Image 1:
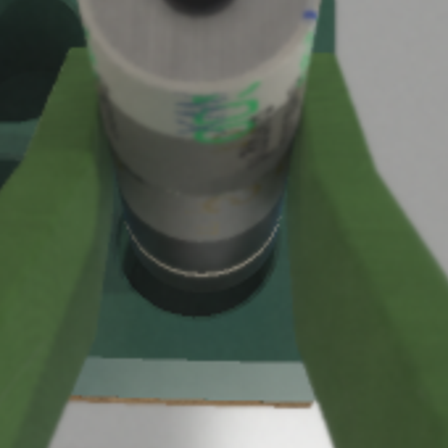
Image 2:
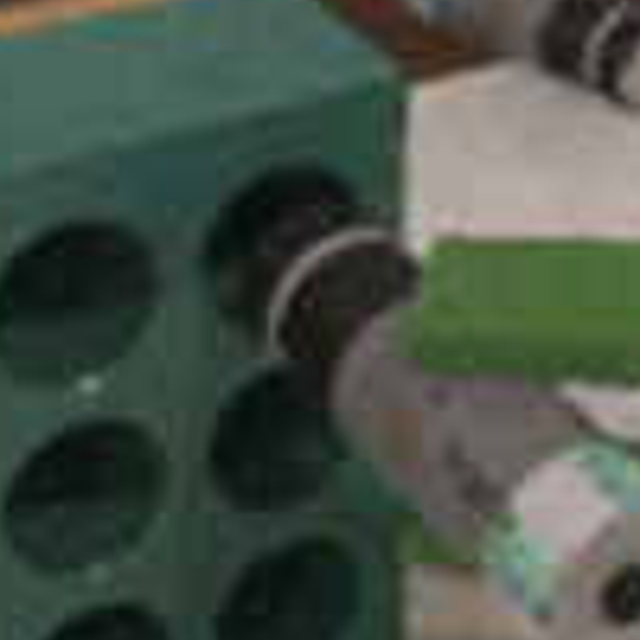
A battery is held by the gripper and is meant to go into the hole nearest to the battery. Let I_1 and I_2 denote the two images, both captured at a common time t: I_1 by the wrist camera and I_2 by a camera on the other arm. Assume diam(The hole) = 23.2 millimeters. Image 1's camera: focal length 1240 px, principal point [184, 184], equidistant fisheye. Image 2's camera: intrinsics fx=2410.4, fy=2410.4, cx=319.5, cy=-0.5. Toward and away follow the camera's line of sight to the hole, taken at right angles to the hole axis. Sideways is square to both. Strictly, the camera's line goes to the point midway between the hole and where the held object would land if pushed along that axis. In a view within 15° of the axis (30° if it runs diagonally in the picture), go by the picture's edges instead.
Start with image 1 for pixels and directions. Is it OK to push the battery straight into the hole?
Not yet. Move the battery 0.9 mm left. Then push it straight in.
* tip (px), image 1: [202, 219]
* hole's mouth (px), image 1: [195, 237]
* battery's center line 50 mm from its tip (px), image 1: [200, 74]
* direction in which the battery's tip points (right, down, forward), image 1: [0.02, 0.32, 0.95]
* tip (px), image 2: [311, 273]
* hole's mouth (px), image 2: [285, 250]
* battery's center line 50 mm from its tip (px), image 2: [523, 486]
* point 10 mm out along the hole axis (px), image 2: [321, 285]
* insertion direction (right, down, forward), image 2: [-0.46, -0.36, 0.81]
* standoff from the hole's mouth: 8.0 mm
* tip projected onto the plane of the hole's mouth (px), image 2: [283, 244]
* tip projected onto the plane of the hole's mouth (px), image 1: [202, 235]
